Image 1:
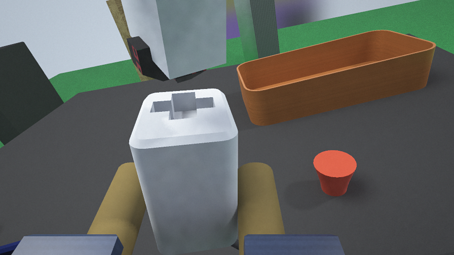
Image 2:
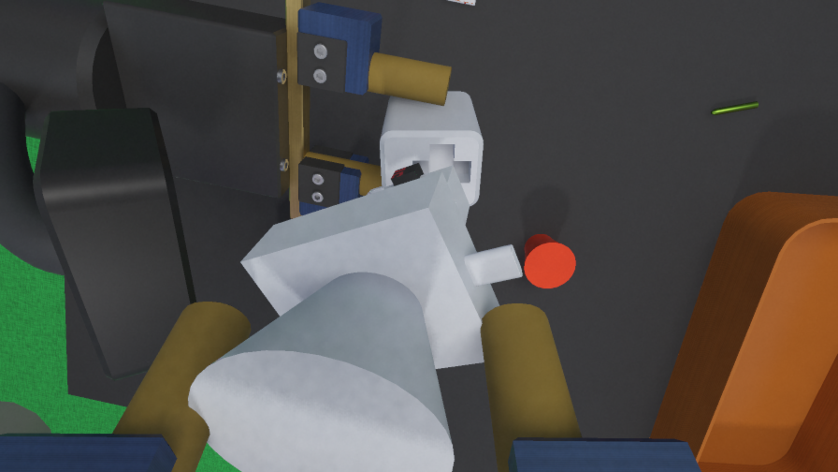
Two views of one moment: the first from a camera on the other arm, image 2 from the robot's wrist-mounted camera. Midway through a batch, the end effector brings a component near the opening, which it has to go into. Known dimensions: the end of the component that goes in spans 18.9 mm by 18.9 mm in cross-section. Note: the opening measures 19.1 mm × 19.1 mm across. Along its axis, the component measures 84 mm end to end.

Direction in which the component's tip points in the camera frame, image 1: [0.00, 0.75, 0.66]
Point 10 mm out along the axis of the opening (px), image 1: (179, 72)
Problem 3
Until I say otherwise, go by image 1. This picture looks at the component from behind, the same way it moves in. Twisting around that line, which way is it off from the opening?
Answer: Counterclockwise.
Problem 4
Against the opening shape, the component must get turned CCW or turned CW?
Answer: CW
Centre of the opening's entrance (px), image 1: (183, 104)
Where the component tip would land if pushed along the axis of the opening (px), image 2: (422, 171)
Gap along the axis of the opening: 11.7 mm
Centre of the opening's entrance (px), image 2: (441, 172)
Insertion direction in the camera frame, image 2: [0.01, -0.56, 0.83]
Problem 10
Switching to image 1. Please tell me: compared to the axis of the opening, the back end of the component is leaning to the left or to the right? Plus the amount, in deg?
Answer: Left, 1 degree
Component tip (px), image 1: (177, 73)
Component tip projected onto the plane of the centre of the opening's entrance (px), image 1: (182, 113)
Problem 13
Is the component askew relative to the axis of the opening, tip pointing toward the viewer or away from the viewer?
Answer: Away
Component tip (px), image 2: (422, 187)
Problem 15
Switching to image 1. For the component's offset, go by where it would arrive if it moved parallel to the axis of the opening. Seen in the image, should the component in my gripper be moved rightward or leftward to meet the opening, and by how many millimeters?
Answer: Rightward, 0.6 mm
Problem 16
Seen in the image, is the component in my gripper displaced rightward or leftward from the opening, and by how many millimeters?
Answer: Leftward, 0.6 mm
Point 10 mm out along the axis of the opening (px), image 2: (442, 186)
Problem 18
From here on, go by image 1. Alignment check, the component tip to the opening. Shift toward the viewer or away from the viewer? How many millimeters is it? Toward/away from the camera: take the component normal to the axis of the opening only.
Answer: Away, 6.1 mm
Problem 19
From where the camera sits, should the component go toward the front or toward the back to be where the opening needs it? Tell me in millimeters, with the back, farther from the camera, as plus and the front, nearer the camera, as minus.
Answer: +6.1 mm
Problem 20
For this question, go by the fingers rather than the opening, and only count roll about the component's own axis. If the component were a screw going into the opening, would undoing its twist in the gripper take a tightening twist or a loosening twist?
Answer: It would take a tightening twist of 24 degrees.
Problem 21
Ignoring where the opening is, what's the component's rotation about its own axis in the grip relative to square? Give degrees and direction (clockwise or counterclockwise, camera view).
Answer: 24° counterclockwise
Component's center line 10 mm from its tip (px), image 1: (171, 35)
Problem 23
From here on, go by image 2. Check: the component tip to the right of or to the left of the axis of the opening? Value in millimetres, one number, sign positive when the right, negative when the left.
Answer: -6.1
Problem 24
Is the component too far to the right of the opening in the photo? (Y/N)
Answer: N
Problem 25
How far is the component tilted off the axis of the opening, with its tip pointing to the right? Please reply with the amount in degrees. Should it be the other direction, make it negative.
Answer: 11
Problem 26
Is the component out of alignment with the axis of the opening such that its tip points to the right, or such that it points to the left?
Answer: Right
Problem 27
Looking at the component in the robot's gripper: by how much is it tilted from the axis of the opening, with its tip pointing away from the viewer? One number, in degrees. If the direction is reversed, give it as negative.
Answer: 1
